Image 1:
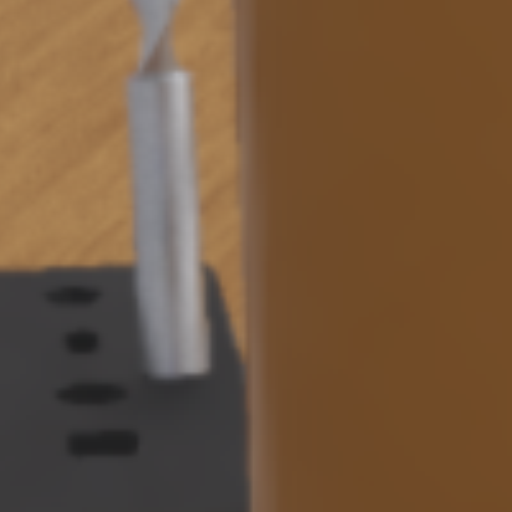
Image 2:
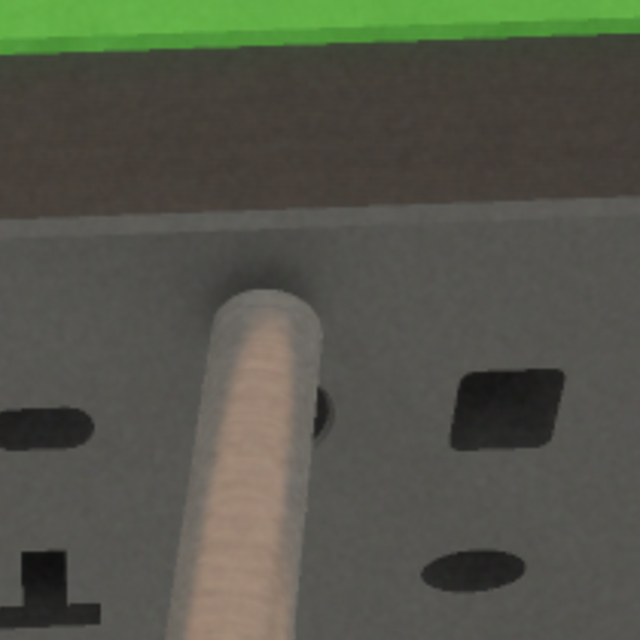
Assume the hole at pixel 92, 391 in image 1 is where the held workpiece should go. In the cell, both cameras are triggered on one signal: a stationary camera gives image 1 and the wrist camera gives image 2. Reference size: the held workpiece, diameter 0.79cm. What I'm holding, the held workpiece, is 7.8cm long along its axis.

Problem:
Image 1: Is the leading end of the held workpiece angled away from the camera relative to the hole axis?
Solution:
No

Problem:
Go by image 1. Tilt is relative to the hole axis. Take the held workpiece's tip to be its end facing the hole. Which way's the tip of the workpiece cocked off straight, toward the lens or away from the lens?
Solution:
Toward

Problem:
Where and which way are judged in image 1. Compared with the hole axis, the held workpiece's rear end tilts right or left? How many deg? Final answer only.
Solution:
1° left

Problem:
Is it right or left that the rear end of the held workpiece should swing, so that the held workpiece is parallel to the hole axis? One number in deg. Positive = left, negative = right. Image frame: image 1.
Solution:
-1

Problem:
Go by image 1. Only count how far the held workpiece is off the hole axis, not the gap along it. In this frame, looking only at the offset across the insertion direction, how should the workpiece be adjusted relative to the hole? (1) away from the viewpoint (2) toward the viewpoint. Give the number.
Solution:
2

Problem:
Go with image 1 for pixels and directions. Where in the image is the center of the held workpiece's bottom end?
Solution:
x=175, y=377

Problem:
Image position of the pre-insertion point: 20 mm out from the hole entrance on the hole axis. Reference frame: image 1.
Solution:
x=86, y=223

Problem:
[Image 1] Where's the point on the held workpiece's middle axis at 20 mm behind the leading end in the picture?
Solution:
x=165, y=204

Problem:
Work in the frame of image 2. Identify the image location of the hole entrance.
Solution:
x=274, y=419

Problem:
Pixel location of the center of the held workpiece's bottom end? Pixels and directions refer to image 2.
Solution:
x=267, y=325

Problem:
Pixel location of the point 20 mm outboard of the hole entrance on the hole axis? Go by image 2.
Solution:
x=307, y=614

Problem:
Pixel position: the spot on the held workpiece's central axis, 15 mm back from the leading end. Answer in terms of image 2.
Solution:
x=249, y=470

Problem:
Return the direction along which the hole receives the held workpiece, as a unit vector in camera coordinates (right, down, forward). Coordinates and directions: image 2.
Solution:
[-0.06, -0.76, 0.65]

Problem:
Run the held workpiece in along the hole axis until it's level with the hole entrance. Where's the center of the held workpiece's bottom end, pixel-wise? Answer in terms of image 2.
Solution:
x=266, y=319

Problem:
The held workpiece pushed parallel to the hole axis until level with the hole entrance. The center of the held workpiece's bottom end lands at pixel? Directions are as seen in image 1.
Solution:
x=175, y=383
